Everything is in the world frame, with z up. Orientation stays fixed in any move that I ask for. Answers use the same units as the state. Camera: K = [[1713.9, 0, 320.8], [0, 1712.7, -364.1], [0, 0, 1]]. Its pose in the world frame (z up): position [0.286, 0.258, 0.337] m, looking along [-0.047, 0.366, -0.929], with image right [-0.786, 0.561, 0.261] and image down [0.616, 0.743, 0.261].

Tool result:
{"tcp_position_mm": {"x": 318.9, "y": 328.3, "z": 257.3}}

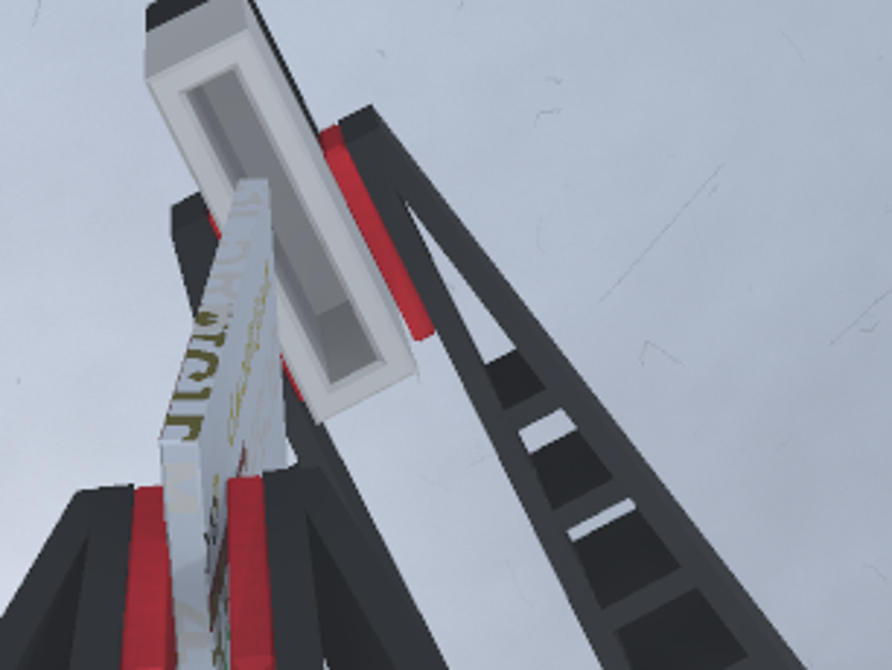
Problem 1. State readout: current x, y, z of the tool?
{"x": 318.9, "y": 328.3, "z": 257.3}

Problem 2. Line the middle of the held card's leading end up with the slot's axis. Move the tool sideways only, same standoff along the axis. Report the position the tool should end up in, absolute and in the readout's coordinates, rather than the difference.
{"x": 314.9, "y": 326.5, "z": 256.8}
